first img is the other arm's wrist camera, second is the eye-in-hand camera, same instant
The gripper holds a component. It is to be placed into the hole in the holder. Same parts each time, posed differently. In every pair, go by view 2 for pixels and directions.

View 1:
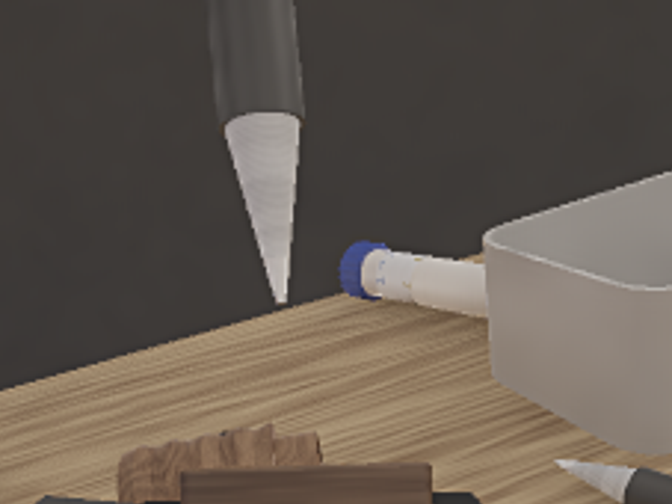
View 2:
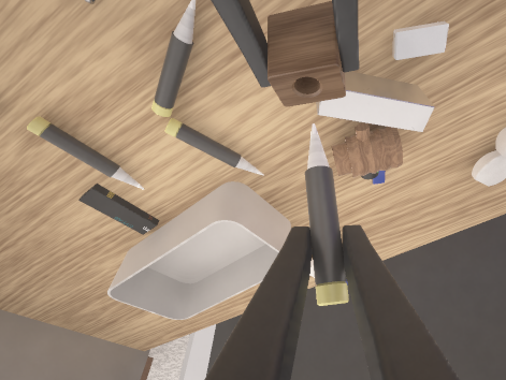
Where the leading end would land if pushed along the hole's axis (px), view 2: (311, 80)

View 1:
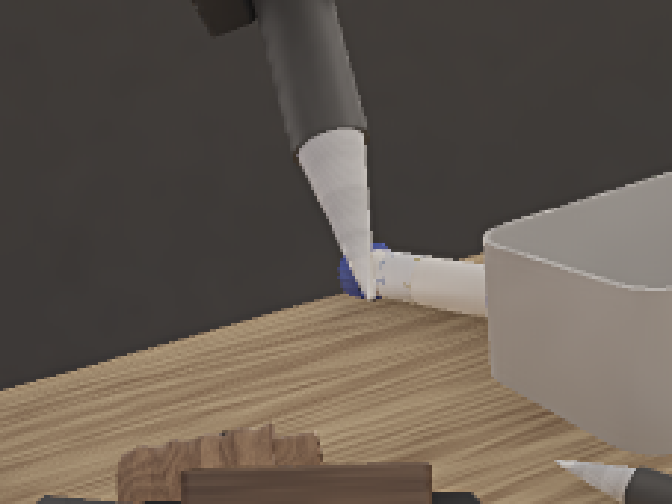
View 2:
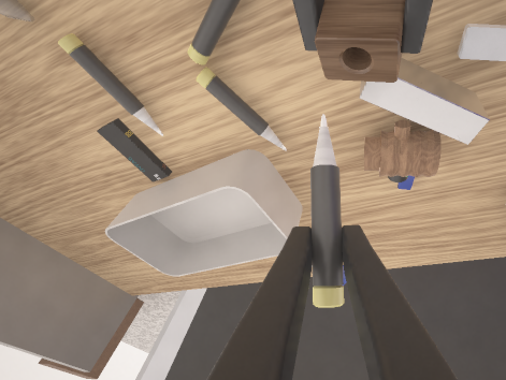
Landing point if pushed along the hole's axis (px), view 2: (334, 65)

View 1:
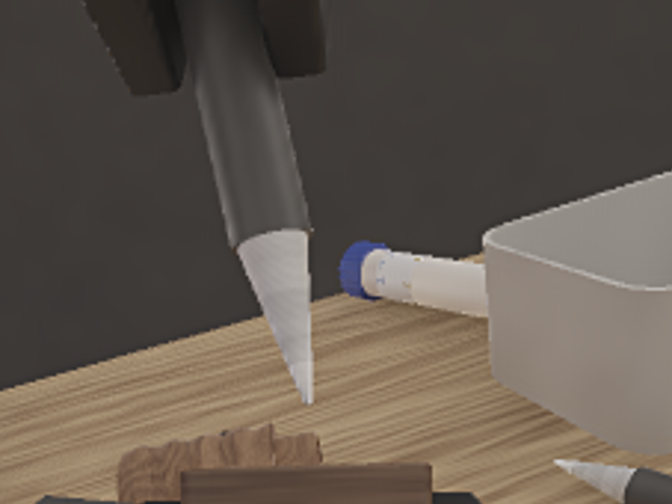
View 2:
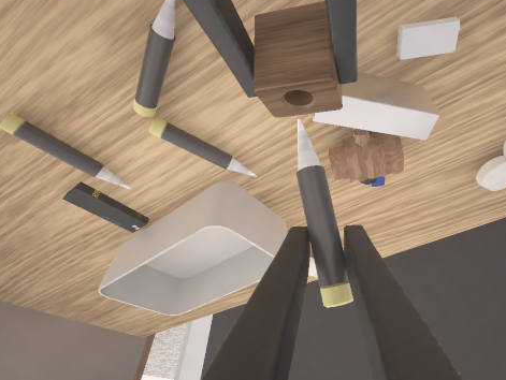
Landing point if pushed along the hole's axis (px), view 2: (298, 100)

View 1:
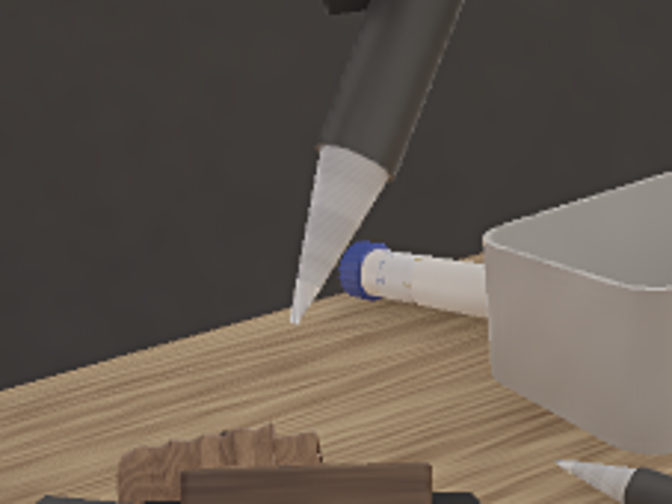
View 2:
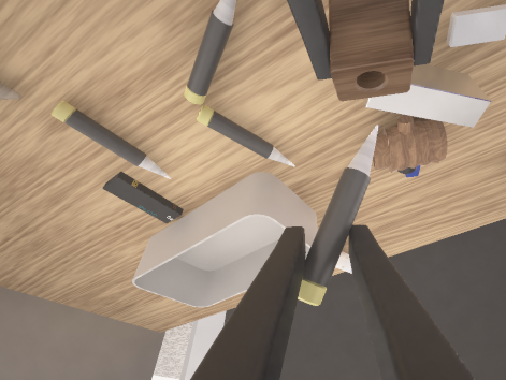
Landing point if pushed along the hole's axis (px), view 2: (375, 81)

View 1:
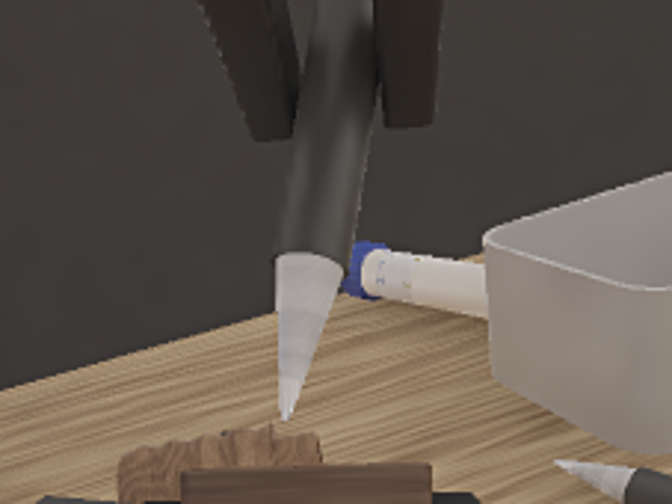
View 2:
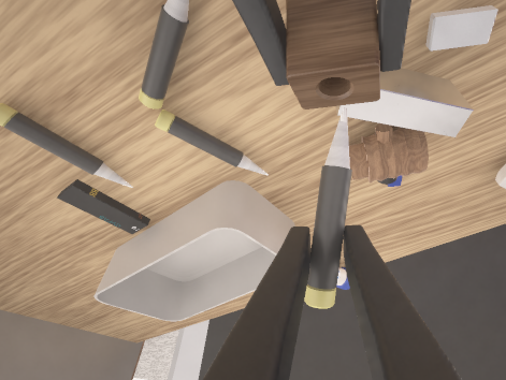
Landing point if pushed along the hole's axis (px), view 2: (344, 91)

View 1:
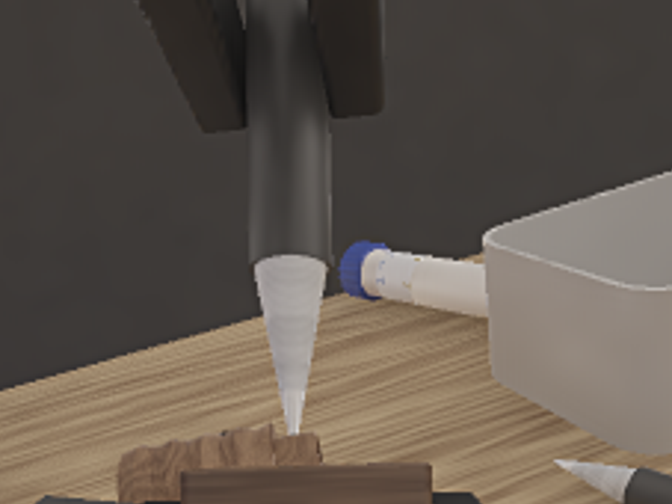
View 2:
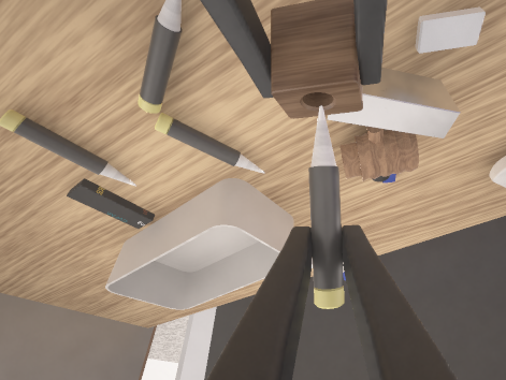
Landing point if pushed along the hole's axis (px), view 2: (320, 95)
